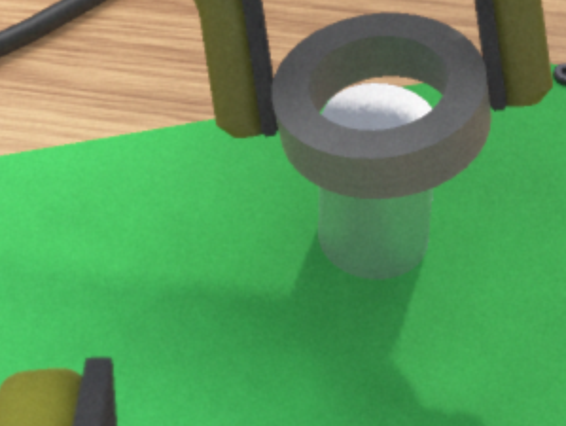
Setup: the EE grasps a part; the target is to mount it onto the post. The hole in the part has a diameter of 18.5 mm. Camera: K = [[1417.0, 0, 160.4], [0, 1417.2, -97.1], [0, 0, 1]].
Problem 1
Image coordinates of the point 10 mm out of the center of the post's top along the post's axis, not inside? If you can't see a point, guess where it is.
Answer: (382, 73)
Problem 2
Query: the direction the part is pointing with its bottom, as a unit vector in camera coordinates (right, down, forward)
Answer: [0.21, 0.81, 0.55]
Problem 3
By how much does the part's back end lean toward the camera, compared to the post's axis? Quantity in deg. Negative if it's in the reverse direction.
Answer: -0.6
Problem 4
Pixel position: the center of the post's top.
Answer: (379, 123)
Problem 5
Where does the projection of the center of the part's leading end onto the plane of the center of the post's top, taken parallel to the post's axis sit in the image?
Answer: (381, 172)
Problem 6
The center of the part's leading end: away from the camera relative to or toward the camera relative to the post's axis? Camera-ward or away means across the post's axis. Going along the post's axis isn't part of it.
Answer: toward
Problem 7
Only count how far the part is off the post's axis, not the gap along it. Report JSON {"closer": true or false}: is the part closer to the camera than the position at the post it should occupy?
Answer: {"closer": true}
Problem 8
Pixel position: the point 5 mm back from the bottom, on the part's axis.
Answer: (379, 95)
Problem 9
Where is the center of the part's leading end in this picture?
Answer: (384, 122)
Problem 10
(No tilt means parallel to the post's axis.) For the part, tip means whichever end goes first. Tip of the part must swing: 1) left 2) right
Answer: 1
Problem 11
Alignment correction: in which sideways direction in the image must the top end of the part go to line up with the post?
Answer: Right
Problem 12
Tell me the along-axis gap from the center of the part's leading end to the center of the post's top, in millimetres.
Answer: 9.7
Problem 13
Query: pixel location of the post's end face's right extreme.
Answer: (438, 128)
